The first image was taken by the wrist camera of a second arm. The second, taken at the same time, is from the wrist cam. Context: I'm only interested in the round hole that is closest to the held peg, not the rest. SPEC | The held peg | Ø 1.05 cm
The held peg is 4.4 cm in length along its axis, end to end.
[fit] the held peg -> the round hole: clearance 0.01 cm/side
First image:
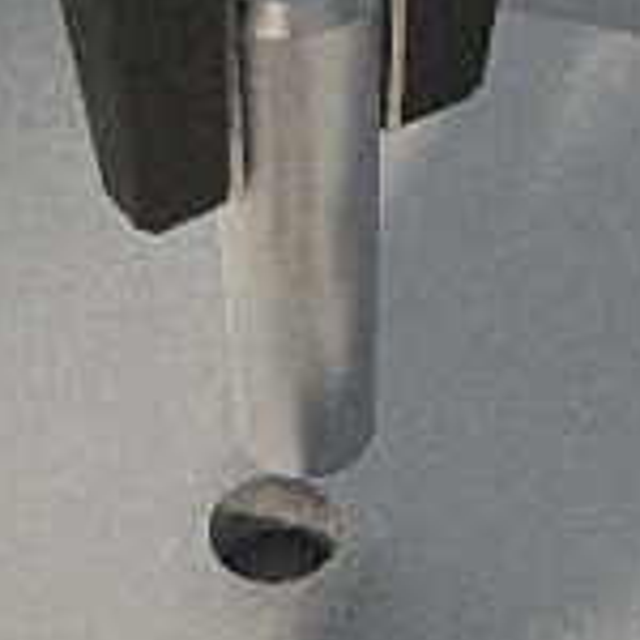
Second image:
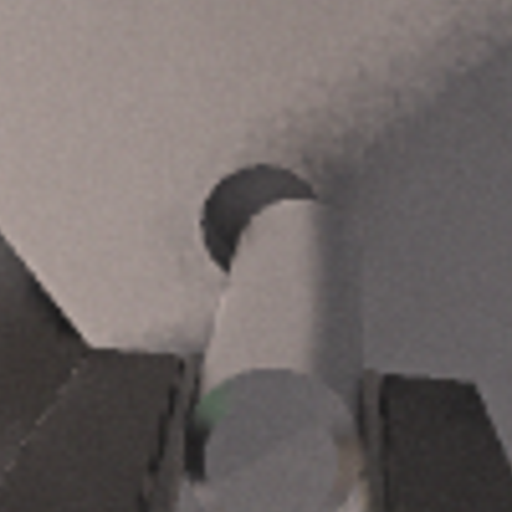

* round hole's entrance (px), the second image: [262, 225]
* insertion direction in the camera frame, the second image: [0.02, -0.16, 0.99]
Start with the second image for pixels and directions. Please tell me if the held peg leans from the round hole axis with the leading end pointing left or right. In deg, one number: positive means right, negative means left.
1
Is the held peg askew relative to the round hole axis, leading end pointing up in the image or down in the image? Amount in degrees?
0 degrees
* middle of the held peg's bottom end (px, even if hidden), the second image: [300, 257]
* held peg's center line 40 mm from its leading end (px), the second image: [274, 437]
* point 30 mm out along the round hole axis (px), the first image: [263, 268]
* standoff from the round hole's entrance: 9.7 mm
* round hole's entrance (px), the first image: [274, 528]
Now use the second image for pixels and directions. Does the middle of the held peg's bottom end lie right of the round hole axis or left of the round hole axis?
right
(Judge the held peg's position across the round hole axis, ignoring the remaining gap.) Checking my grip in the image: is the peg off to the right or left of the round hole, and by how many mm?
Right, 3.4 mm
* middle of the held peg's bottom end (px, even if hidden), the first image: [307, 434]
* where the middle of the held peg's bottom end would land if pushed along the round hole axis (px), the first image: [308, 508]
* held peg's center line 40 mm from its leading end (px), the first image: [290, 16]
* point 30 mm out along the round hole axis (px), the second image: [245, 333]
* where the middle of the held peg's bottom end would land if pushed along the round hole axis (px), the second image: [302, 227]
